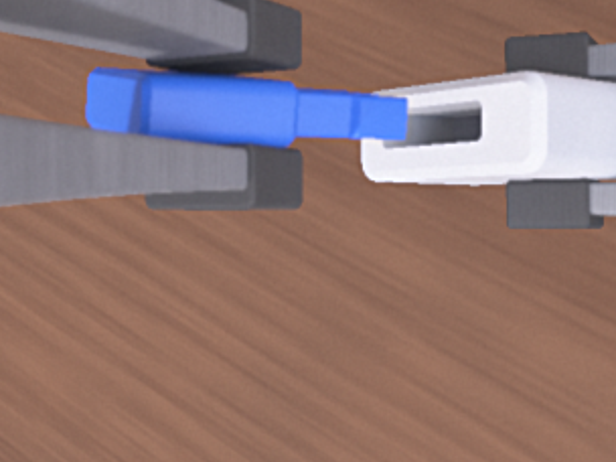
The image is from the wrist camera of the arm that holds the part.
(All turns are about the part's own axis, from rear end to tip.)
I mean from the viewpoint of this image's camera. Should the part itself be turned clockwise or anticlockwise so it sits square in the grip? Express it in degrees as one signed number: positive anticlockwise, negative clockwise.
10

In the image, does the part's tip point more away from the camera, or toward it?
away

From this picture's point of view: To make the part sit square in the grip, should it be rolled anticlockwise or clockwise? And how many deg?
anticlockwise, 10°
